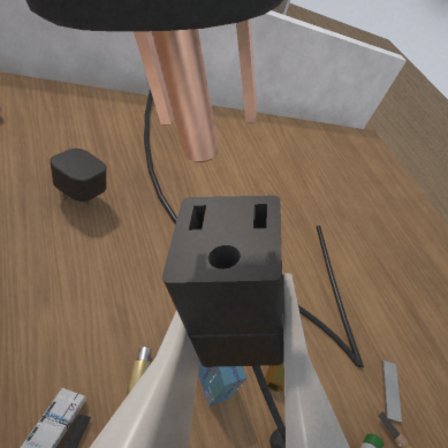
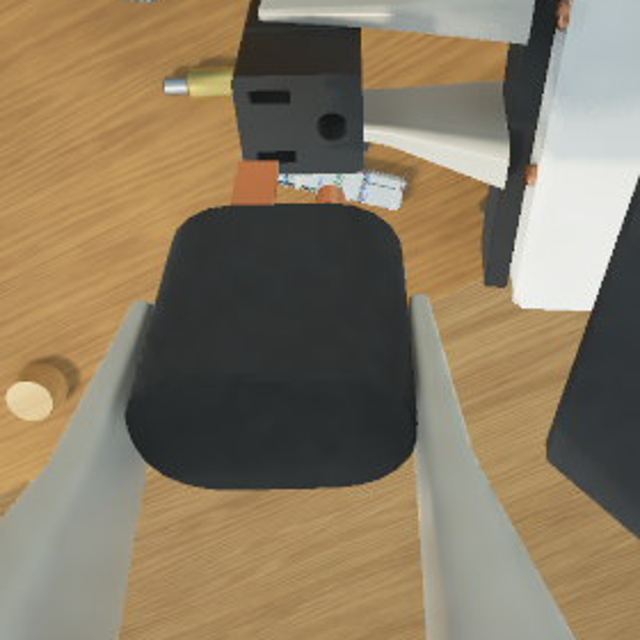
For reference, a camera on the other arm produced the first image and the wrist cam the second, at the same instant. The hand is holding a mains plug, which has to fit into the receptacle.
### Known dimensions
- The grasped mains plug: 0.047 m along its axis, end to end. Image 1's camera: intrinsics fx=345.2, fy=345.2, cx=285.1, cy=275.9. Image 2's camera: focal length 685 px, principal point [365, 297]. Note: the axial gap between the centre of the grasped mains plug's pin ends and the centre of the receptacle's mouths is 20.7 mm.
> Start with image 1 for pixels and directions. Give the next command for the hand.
It's lined up and straight, so slide it straight in.
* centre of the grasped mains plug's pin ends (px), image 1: [207, 132]
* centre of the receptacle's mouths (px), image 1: [226, 234]
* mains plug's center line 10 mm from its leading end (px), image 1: [192, 56]
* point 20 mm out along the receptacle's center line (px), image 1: [208, 136]
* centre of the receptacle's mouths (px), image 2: [300, 127]
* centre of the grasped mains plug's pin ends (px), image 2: [294, 195]
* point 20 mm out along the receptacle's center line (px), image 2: [295, 192]
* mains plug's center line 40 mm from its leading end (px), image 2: [278, 391]
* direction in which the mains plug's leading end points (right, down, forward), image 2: [-0.02, -0.71, 0.70]
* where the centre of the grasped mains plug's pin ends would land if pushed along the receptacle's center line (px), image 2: [300, 127]
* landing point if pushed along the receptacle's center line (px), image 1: [226, 234]
